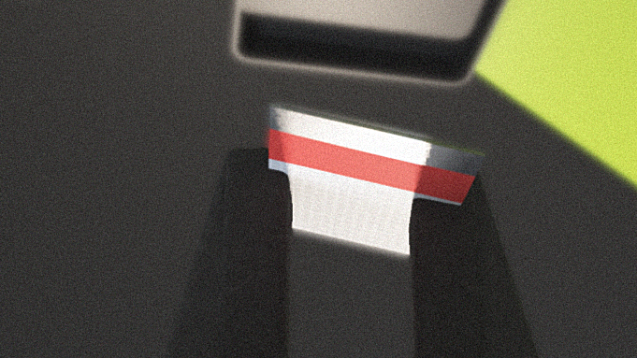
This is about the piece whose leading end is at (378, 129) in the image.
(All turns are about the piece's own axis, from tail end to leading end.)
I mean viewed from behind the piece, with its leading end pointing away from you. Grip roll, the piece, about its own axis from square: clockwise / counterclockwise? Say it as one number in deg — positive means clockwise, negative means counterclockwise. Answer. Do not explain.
-12.2

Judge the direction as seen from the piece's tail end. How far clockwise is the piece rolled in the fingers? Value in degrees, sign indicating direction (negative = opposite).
-12.2
